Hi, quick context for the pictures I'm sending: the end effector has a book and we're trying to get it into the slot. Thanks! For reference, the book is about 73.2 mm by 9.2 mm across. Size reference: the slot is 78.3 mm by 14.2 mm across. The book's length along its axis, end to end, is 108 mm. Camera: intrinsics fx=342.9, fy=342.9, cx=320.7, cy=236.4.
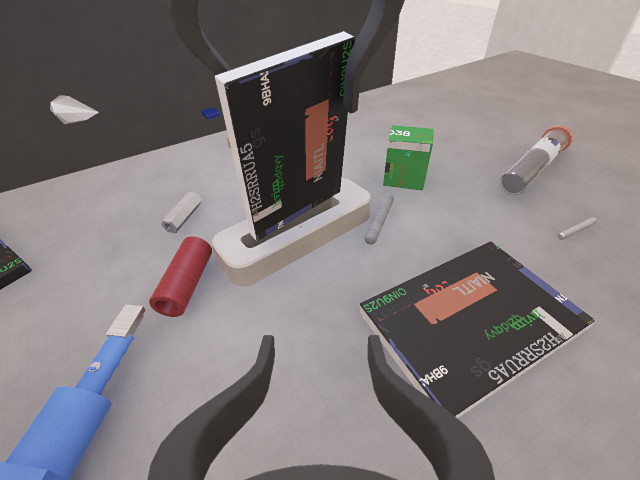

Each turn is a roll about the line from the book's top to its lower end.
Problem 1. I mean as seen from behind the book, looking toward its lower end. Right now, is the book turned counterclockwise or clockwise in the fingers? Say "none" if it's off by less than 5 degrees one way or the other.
Counterclockwise
